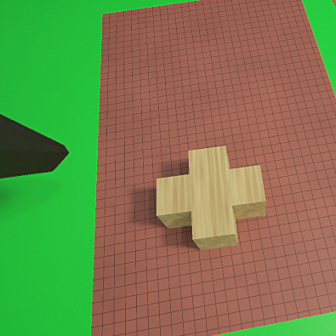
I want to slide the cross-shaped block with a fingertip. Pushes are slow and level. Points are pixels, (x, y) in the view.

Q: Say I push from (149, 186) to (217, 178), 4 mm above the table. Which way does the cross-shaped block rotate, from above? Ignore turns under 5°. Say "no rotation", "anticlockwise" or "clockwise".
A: clockwise
